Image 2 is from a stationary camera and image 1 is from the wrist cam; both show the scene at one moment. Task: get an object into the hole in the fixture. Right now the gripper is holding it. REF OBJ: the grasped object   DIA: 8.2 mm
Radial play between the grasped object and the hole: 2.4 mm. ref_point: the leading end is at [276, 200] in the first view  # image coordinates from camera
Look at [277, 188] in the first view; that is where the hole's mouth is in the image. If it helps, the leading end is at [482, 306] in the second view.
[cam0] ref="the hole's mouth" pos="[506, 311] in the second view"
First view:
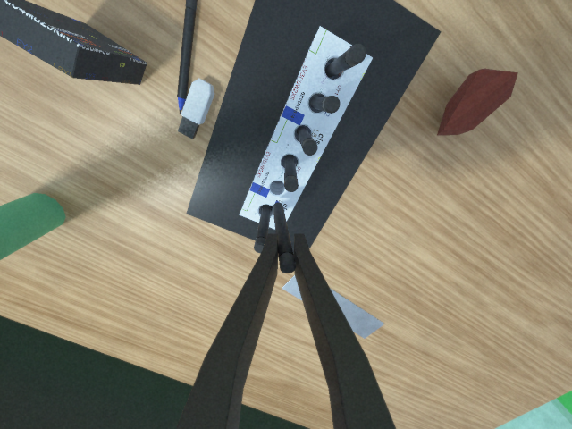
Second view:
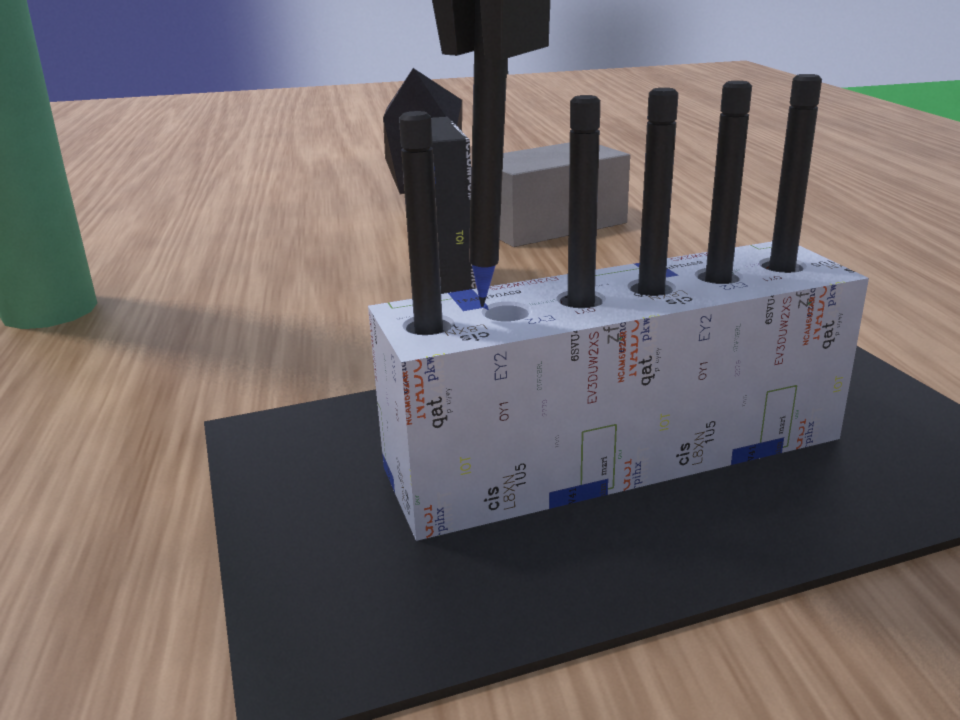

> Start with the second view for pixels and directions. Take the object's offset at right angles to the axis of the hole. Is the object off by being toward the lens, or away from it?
Toward the lens, 6 mm.
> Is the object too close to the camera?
Yes.
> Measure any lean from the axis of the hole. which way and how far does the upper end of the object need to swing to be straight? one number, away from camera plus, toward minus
+4°
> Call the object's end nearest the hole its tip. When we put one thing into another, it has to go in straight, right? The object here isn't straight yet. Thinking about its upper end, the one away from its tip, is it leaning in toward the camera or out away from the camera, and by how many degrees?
In toward the camera, 4 degrees.
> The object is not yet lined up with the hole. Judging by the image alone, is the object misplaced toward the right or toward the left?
Toward the left
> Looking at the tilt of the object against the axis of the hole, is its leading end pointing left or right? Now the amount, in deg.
4° left
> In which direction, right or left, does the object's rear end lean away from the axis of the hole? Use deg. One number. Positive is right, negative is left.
4
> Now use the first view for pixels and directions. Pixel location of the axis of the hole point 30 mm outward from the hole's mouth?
[276, 201]
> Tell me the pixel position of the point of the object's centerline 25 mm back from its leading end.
[278, 213]
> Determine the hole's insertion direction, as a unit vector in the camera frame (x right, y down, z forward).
[0.00, -0.43, 0.90]
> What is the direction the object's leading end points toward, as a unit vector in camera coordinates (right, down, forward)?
[-0.10, -0.43, 0.90]
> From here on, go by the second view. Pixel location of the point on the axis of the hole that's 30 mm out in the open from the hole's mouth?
[504, 211]
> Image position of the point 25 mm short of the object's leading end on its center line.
[485, 223]
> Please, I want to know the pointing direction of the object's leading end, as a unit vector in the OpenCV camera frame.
[-0.03, 0.86, 0.51]
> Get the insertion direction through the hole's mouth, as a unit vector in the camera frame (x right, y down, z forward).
[0.03, 0.89, 0.45]
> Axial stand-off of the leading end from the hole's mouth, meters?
0.004 m
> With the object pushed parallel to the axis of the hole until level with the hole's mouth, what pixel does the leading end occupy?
[482, 320]
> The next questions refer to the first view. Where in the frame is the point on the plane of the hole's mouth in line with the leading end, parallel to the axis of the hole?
[277, 198]
